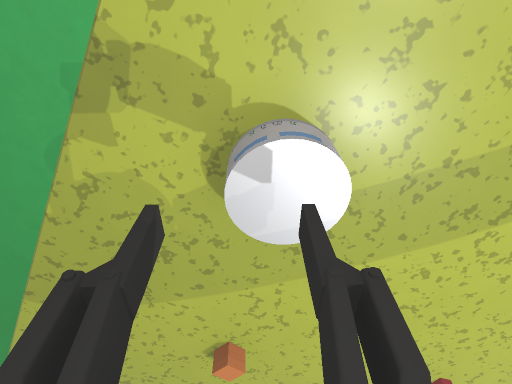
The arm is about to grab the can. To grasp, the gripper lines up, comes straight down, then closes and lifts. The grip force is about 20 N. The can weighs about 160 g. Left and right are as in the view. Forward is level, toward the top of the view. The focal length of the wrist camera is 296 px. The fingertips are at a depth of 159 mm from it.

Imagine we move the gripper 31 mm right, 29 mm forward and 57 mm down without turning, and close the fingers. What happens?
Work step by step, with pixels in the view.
Open fingertips: (224, 128) and (339, 128)
Their height above the table: 16 mm
Way in: clear.
The fingers overlap it by 19 mm from their tips.
They meet a corner or a slope.
That's too steep for friction to hold.
Answer: It slips out as the fingers close.
